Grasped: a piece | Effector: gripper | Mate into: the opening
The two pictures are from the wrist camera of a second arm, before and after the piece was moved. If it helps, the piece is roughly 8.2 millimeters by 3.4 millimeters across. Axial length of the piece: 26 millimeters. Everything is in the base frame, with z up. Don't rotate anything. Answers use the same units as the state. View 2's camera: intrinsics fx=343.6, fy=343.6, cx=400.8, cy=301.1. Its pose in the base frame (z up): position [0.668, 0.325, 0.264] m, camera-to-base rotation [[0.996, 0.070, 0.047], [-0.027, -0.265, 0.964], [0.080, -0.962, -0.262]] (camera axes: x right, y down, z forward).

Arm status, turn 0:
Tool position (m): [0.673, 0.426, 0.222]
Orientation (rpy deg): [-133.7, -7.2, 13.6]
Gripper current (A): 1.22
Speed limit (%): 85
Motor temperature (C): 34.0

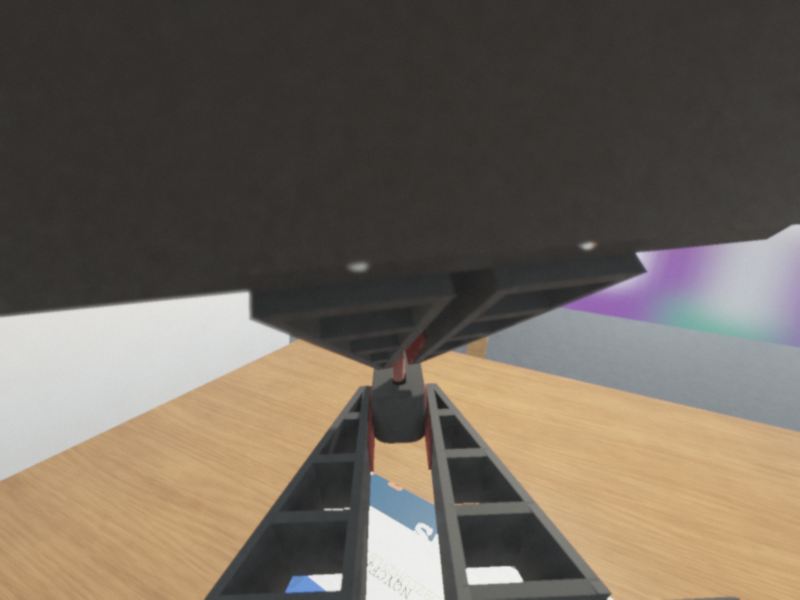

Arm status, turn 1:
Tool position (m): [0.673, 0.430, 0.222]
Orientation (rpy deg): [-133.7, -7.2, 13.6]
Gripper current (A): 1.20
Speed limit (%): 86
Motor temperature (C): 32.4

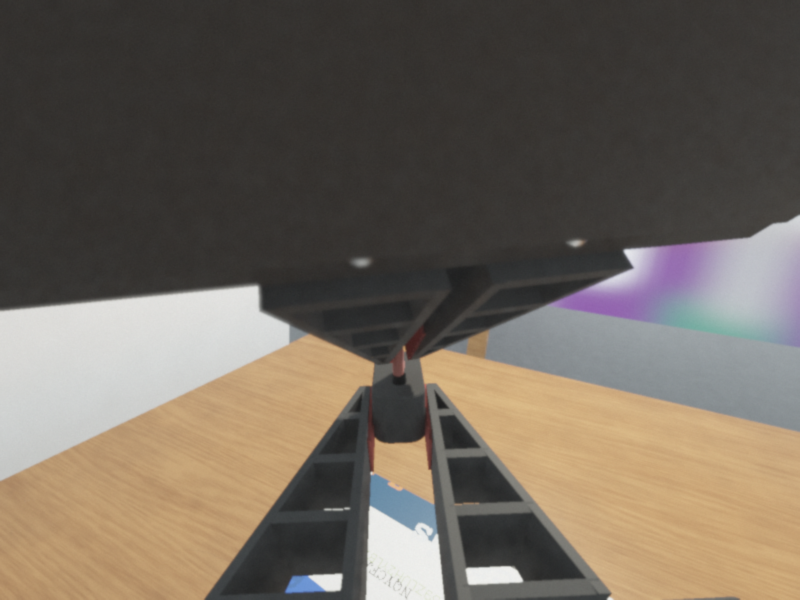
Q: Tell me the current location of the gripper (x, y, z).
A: [0.673, 0.430, 0.222]

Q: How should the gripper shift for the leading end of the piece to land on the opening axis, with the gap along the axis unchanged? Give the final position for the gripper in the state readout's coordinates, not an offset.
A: [0.673, 0.428, 0.222]

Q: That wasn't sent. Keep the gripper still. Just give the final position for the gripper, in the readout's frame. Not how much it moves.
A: [0.673, 0.430, 0.222]
